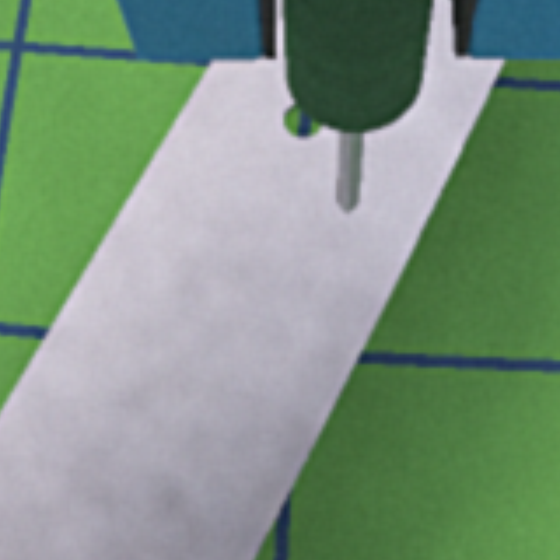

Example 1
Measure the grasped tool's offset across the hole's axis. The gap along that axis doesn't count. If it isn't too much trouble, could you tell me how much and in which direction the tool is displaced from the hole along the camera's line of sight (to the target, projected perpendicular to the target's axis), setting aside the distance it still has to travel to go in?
14 mm toward the camera

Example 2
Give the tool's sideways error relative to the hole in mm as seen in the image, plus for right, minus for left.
+6 mm

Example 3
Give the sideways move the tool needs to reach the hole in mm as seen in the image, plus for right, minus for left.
-6 mm

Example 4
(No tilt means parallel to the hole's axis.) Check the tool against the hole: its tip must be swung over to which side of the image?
Left
